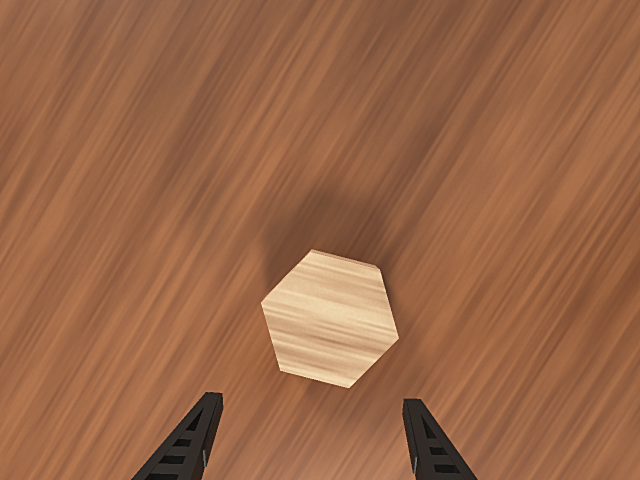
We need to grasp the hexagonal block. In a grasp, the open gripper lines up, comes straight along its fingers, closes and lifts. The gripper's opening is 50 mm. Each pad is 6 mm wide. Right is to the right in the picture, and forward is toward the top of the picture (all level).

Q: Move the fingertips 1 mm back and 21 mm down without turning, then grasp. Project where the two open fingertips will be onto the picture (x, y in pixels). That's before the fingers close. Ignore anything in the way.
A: (236, 378) and (392, 383)

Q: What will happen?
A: A finger catches its edge, and pushes it aside.

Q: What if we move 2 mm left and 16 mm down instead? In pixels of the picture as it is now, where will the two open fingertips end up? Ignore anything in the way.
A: (226, 381) and (387, 386)
